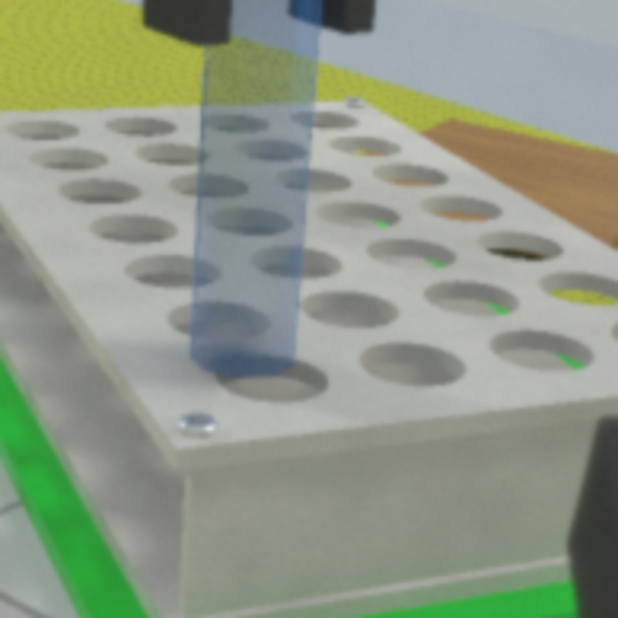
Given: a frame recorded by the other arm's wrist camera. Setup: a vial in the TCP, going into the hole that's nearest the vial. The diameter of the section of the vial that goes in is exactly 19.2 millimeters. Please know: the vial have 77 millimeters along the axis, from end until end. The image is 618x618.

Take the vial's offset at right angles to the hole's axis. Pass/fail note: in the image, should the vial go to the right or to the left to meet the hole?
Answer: To the right
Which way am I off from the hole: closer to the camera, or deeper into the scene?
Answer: Deeper into the scene.
